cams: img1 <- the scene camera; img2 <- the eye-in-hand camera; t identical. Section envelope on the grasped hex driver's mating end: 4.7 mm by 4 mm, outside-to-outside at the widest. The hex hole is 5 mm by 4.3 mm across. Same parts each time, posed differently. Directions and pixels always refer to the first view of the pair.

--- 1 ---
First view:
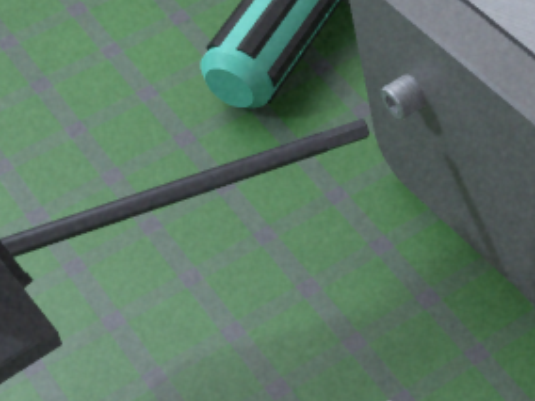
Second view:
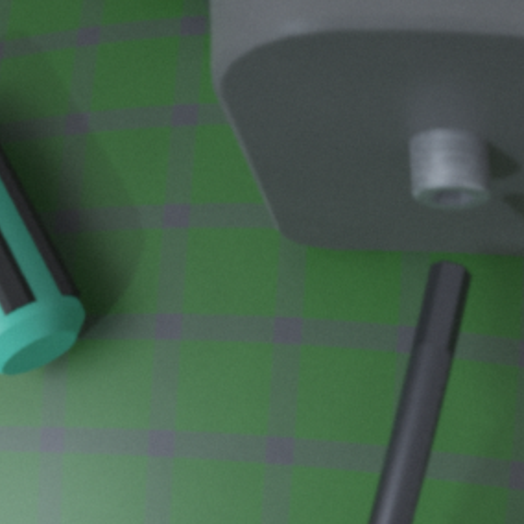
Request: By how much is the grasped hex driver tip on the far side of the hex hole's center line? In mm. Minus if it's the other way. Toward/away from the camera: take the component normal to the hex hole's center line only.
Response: +1.9
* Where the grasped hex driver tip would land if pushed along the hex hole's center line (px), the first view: [392, 111]
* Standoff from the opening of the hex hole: 7.4 mm

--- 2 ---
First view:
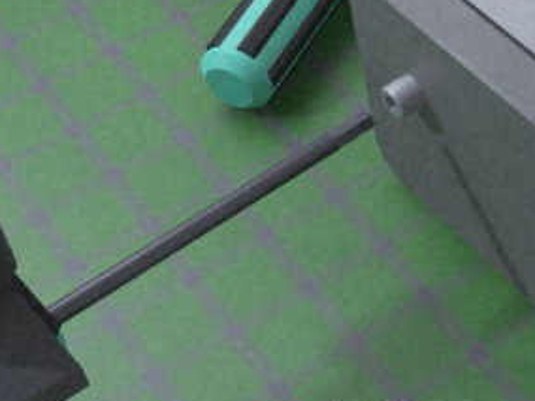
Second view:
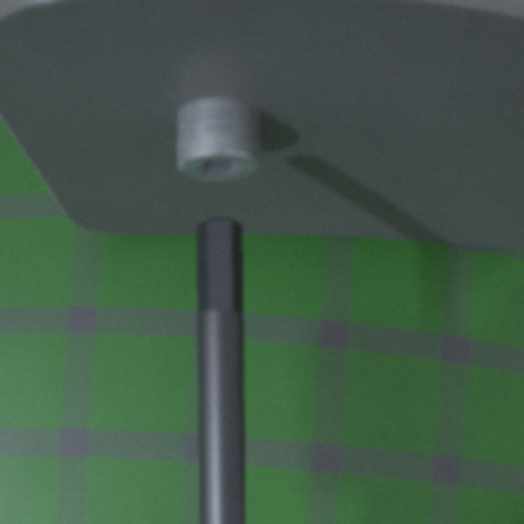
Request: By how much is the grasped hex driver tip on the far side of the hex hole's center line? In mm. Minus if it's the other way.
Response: 0.0
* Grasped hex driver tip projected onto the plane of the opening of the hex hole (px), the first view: [391, 104]
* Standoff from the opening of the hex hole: 6.3 mm

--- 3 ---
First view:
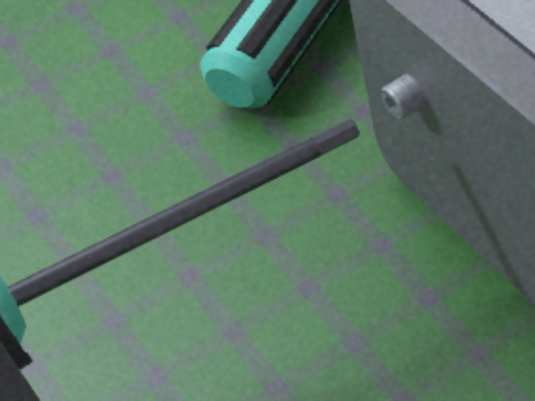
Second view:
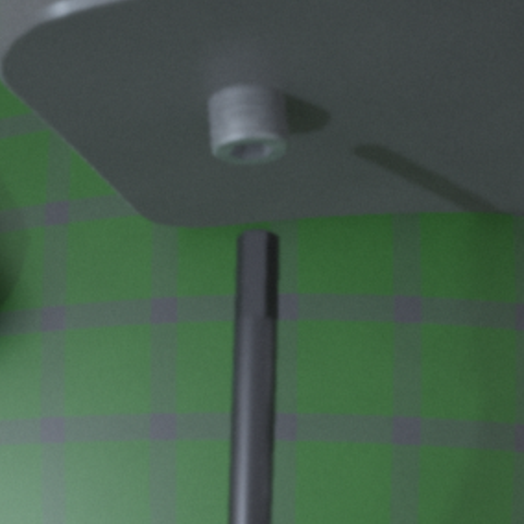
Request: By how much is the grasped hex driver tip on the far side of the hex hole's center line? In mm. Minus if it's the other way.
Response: 0.0
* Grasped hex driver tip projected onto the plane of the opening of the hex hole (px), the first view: [391, 104]
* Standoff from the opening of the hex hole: 10.2 mm

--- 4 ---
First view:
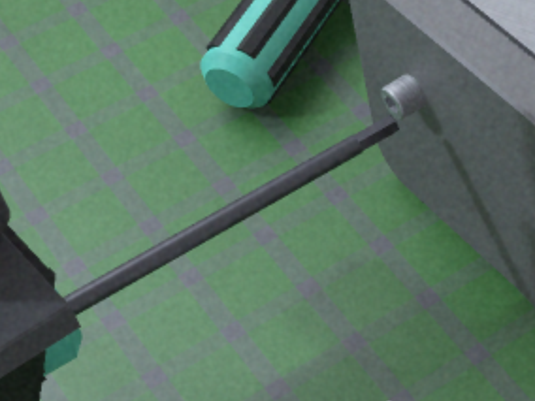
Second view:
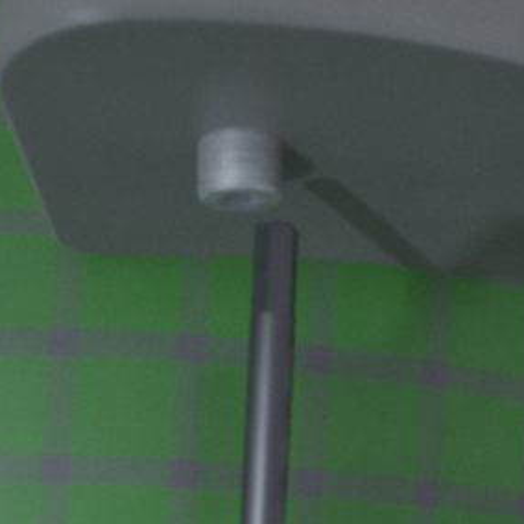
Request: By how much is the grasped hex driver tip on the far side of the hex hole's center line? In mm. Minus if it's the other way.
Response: -1.4
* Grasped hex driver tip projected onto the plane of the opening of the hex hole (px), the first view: [402, 117]
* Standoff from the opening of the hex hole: 2.4 mm
